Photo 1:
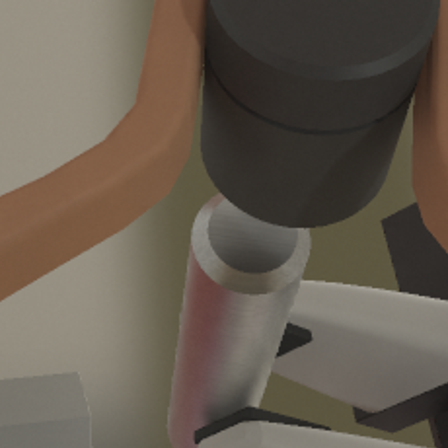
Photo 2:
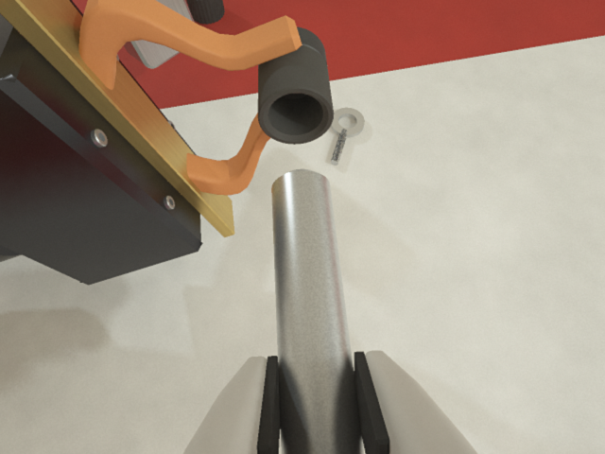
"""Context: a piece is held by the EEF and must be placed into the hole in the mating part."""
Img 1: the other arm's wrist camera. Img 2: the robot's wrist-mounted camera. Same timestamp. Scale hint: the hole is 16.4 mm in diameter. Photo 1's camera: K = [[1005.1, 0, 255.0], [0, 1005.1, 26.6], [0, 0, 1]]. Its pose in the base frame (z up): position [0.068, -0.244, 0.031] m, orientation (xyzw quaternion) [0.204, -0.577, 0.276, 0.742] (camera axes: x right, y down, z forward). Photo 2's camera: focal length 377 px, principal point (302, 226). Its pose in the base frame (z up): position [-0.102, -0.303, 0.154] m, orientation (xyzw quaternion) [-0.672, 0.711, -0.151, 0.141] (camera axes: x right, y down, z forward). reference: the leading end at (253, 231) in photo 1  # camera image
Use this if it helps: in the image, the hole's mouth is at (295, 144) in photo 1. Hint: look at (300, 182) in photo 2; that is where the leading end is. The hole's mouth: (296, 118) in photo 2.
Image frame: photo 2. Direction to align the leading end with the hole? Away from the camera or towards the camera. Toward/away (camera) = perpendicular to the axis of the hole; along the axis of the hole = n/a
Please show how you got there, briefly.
Photo 2: leading end at (300, 182), hole at (296, 118)
Photo 1: leading end at (253, 231), hole at (295, 144)
Let g be the gap along the axis, d the offset away from photo 2's camera, and s the offset to the right in photo 2
s ≈ 0.0 mm
In photo 2 it looks 16.8 mm out along the axis: 0.69 g + 0.72 d = 16.8
In photo 1 it looks -3.5 mm across the axis (right is positive): -0.95 d - 0.32 s = -3.5
Solving: g = 20.5 mm, d = 3.7 mm
Answer: Towards
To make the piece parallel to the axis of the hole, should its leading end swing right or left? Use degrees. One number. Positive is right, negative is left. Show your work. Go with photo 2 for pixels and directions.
Leading end at (300, 182)
50 mm back along its center line: (316, 375)
If it were straight, that would be at (313, 374)
The difference has a component of 2.9 px right
At about 4.75 px/mm, that's 2.9 / 4.75 = 0.6 mm
Its rear end leans asin(0.6 / 50) = 1° that way, so its leading end points left
Answer: 1
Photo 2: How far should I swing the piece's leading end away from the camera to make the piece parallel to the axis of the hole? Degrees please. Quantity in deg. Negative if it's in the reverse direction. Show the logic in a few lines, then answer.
Leading end at (300, 182)
50 mm back along its center line: (316, 375)
If it were straight, that would be at (313, 374)
The difference has a component of 1.5 px away from the camera
At about 0.79 px/mm, that's 1.5 / 0.79 = 1.9 mm
Its rear end leans asin(1.9 / 50) = 2° that way, so its leading end points towards the camera
Answer: 2
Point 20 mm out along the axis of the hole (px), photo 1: (280, 226)
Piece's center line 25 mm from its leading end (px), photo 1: (235, 309)
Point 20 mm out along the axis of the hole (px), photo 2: (299, 172)
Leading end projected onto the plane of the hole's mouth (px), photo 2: (296, 127)
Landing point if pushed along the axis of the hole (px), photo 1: (265, 146)
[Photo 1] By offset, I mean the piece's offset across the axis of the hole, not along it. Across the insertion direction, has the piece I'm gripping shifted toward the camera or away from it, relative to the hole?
It has shifted toward the camera.
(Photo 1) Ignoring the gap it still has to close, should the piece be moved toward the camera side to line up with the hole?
No
